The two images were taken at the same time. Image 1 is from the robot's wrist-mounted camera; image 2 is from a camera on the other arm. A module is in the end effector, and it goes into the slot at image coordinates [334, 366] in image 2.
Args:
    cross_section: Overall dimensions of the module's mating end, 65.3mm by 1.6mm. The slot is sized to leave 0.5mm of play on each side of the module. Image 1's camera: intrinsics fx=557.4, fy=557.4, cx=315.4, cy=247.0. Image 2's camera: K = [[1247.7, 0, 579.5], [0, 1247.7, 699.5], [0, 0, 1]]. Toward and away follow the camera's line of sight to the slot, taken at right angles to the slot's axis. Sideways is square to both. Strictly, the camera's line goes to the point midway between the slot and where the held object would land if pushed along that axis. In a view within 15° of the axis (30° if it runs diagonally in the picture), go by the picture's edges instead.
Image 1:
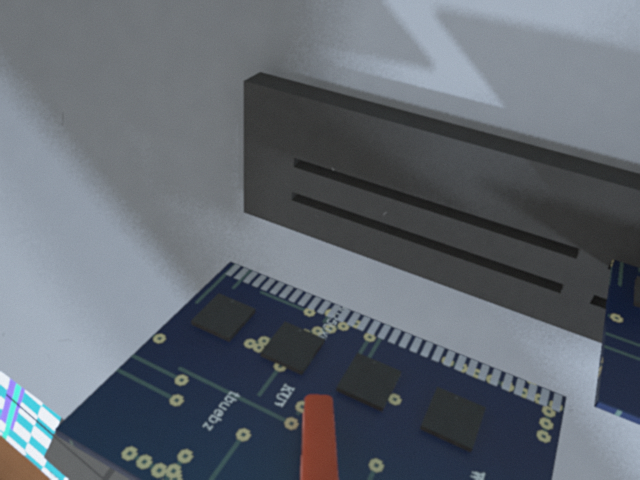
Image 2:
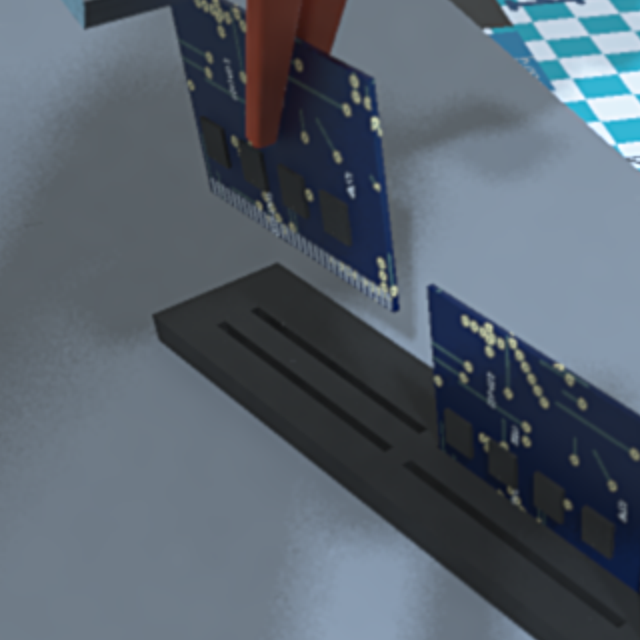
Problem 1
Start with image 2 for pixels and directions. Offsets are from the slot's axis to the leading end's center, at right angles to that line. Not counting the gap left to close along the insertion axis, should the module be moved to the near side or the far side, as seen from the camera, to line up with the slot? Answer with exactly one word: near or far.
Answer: far

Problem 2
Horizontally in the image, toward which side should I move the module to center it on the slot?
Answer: The right.
